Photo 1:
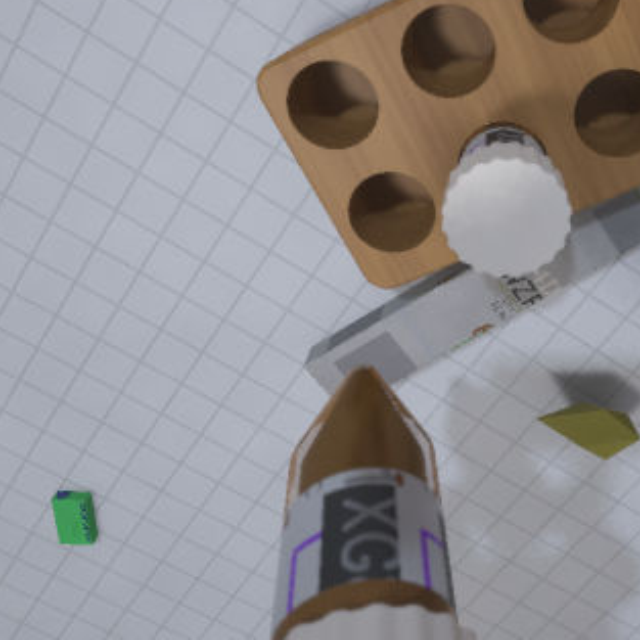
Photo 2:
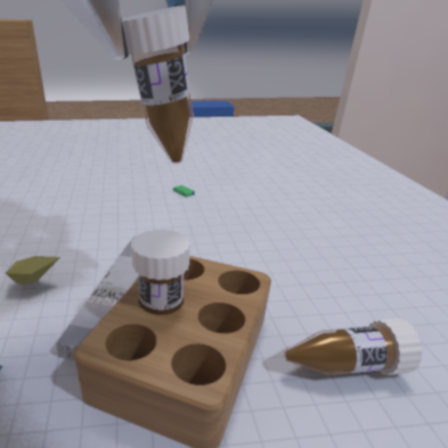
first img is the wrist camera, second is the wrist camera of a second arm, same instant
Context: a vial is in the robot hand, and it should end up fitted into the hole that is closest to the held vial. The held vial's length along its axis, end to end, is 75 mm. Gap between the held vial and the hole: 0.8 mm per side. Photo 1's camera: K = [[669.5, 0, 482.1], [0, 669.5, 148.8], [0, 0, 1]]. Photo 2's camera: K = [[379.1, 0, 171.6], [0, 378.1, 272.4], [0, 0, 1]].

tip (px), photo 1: (362, 376)
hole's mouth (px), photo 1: (391, 213)
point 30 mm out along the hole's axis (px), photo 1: (377, 256)
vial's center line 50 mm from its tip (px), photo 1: (365, 604)
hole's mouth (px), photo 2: (184, 268)
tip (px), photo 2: (177, 162)
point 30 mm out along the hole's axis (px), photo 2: (185, 231)
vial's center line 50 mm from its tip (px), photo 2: (160, 70)
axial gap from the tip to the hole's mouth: 76 mm
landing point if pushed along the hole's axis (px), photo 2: (175, 267)
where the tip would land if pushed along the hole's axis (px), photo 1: (403, 228)

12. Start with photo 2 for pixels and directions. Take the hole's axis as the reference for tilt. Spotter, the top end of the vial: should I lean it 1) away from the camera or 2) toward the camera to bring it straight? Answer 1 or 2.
1

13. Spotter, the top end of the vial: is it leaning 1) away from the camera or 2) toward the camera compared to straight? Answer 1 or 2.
2

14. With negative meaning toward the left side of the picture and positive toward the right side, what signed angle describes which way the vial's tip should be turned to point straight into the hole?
-11°

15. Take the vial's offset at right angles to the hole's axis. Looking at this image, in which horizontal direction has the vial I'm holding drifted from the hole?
To the left.

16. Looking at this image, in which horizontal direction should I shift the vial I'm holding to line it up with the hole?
To the right.

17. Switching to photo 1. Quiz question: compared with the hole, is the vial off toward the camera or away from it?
Away from it

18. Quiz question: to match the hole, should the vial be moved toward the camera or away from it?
Toward it
